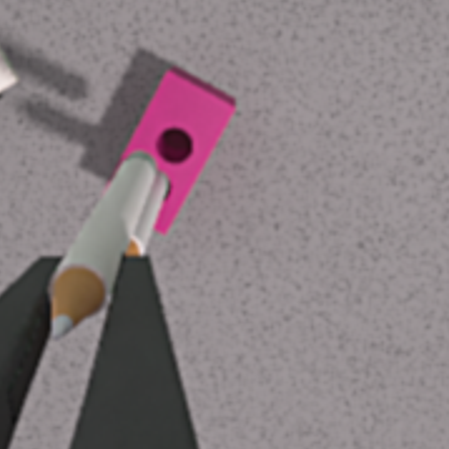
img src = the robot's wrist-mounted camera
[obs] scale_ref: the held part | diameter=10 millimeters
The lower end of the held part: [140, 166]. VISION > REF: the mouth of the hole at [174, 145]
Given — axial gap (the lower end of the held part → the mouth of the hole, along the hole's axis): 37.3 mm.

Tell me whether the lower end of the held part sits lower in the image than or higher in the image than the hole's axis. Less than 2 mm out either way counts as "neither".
neither
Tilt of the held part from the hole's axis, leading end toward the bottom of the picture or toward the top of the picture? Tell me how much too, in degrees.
0°
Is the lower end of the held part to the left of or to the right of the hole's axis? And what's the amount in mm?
Left, 7.2 mm
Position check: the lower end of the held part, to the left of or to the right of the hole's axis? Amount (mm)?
Left, 7.2 mm
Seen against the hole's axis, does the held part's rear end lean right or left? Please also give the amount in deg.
Right, 1°
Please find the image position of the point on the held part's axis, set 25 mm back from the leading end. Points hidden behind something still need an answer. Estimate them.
[130, 187]
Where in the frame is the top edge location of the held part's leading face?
[140, 153]
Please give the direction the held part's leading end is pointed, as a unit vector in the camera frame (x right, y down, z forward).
[0.00, -0.23, 0.97]
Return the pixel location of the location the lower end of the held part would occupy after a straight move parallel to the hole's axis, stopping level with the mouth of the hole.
[154, 143]
